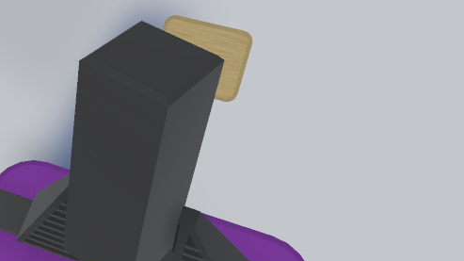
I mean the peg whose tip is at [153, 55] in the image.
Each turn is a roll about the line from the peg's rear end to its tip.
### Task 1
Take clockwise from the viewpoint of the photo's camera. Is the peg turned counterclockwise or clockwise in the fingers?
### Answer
Clockwise
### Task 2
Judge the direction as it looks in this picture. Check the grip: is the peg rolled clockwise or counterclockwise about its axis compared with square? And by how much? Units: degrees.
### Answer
Clockwise, 19°
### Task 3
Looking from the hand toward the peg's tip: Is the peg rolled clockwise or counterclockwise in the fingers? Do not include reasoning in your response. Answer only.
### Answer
Counterclockwise
